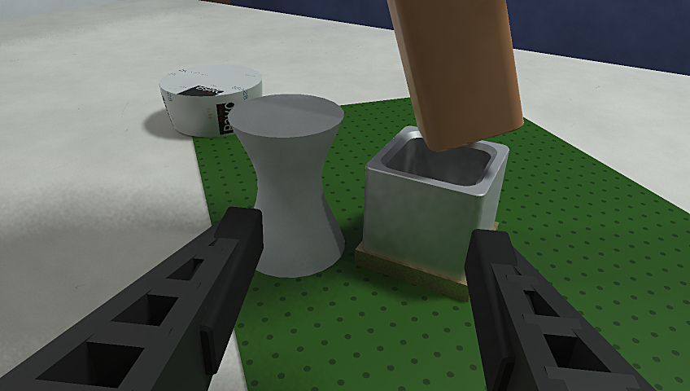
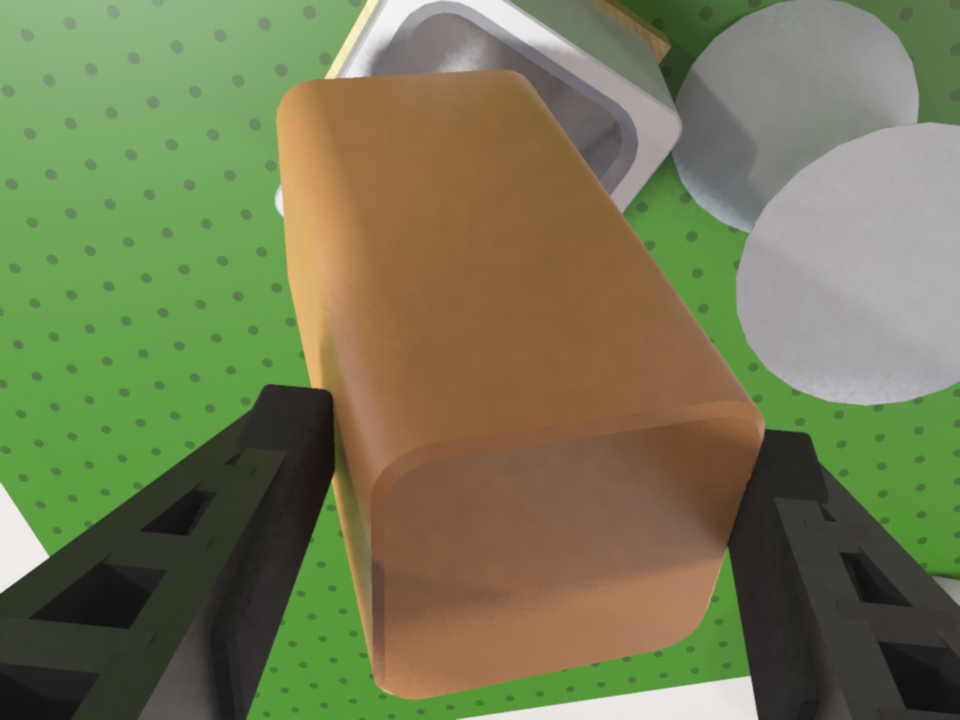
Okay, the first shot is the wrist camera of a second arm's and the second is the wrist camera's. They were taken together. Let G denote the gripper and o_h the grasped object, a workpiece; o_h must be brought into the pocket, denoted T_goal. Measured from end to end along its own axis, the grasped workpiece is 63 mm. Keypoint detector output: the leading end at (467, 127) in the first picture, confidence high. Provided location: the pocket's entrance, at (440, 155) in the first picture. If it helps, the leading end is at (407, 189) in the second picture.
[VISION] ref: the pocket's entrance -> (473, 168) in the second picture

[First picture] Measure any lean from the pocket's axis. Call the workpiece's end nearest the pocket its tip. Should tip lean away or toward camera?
away
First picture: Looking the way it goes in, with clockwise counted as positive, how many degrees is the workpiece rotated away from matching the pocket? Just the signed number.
-30
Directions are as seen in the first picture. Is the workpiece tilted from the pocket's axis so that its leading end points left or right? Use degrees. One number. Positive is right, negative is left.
18
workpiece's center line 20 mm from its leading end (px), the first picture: (456, 73)
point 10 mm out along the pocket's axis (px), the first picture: (443, 130)
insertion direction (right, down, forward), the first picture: [-0.01, 0.86, 0.52]
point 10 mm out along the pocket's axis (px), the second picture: (470, 197)
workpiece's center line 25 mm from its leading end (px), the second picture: (454, 302)
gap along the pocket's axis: 11.7 mm
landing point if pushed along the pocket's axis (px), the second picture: (415, 155)
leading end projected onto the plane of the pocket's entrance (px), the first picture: (462, 157)
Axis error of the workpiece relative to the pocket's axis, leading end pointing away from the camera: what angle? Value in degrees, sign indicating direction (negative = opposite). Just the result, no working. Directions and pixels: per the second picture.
-5
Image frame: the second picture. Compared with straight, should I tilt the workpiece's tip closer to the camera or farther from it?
Farther from the camera.
